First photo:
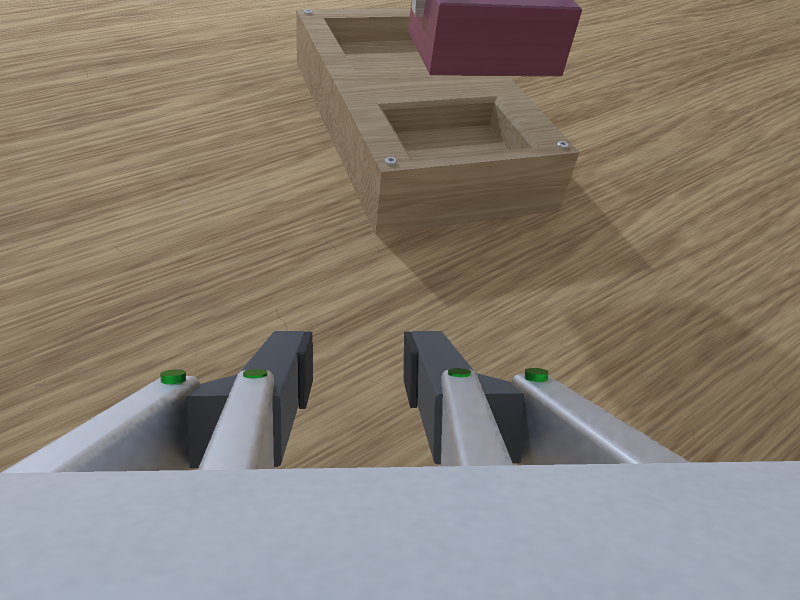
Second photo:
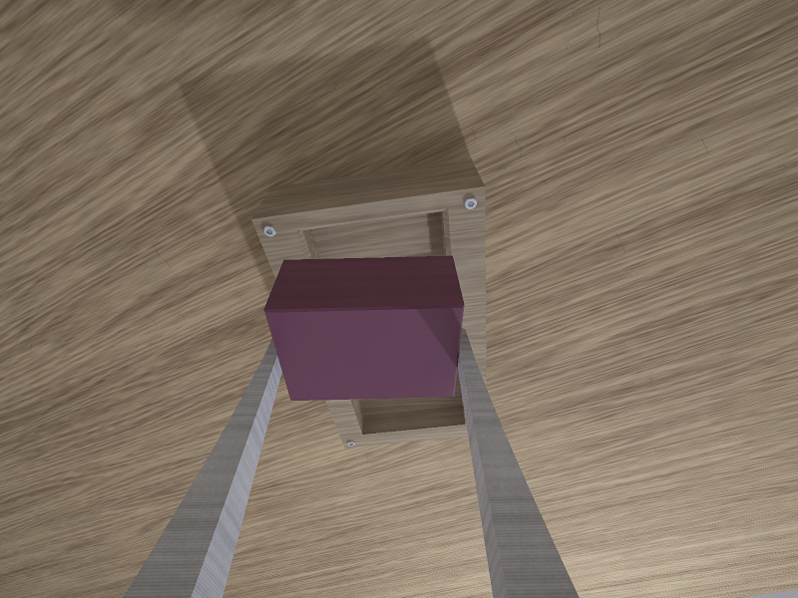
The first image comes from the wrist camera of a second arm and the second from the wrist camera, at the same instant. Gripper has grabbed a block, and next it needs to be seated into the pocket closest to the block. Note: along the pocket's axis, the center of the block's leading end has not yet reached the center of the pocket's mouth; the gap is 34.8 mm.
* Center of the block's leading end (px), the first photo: [482, 54]
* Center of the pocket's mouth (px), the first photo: [457, 125]
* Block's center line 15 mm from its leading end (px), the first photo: [490, 14]
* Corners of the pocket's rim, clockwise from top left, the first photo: [382, 105], [495, 98], [534, 144], [413, 156]
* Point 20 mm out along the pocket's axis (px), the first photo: [465, 81]
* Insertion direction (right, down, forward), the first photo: [-0.10, 0.70, 0.71]
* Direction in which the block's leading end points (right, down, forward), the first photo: [-0.10, 0.70, 0.71]
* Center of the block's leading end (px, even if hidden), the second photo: [372, 304]
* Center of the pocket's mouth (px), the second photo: [380, 267]
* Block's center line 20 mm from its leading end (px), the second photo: [369, 346]
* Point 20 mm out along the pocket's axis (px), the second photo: [379, 296]
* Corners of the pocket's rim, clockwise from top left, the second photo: [301, 232], [443, 213], [449, 297], [328, 312]
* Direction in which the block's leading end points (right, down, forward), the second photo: [-0.02, -0.61, 0.79]
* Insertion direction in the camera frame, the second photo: [-0.02, -0.61, 0.79]
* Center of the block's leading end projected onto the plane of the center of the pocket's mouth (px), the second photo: [375, 250]
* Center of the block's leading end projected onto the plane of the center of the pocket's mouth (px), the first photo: [466, 135]
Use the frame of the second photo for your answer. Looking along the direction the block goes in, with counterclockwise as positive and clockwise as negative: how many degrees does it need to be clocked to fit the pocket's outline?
7°
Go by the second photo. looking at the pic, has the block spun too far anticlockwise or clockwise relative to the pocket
clockwise
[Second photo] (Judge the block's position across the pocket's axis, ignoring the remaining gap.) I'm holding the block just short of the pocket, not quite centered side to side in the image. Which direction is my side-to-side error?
Leftward.
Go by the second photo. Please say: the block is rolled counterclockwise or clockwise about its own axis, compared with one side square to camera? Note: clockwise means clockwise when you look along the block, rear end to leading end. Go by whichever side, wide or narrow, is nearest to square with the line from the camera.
Counterclockwise
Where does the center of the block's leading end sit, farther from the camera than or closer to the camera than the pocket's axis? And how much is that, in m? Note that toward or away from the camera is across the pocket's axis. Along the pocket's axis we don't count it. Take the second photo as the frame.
Closer, 0.0080 m
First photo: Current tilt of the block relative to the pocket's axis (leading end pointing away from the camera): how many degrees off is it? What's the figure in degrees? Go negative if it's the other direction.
0
